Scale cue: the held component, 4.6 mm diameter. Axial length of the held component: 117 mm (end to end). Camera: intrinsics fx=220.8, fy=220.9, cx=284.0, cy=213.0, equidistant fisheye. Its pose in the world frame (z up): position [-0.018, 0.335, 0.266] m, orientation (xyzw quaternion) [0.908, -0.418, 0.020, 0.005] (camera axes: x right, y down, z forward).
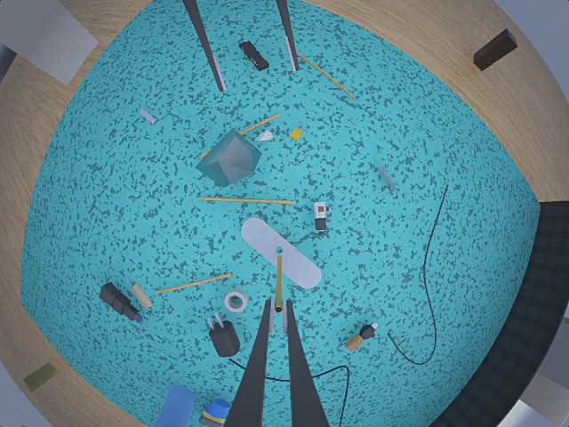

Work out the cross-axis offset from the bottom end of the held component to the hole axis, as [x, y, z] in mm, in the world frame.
[6.5, 5.3, 0.0]
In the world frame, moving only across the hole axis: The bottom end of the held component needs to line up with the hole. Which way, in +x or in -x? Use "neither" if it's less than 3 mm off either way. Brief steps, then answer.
Move right ≈ 0.1 mm, along [0.65, -0.76, 0.00]
Move down in the image ≈ -8.4 mm, along [-0.76, -0.65, 0.00]
x: 0.1 × 0.65 + -8.4 × -0.76 = 6.4 mm
So: +x
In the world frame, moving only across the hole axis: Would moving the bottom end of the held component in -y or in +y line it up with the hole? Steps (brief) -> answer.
Move right ≈ 0.1 mm, along [0.65, -0.76, 0.00]
Move down in the image ≈ -8.4 mm, along [-0.76, -0.65, 0.00]
y: 0.1 × -0.76 + -8.4 × -0.65 = 5.4 mm
So: +y
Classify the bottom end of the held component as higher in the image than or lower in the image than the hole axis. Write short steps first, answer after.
Tip at (279, 257), hole at (279, 249)
Gap along the axis ≈ 0.6 mm
Pushed straight in, it lands at (279, 257)
Its miss has a component of 7.6 px down in the image
Scale that way ≈ 0.91 px/mm
Offset = 7.6 / 0.91 = 8.4 mm
So: Lower
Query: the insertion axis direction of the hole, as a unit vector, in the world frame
[0.00, 0.00, -1.00]
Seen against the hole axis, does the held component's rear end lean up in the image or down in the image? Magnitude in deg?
Down, 4°
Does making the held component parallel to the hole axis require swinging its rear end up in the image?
Yes
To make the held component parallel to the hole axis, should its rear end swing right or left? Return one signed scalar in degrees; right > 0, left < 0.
1
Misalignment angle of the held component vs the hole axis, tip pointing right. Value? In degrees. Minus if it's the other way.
1
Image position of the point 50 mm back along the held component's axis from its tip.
(279, 272)
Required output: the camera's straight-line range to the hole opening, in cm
23.9 cm
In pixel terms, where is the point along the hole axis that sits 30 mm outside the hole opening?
(280, 254)
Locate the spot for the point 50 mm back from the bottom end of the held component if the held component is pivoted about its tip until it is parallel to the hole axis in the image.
(280, 268)
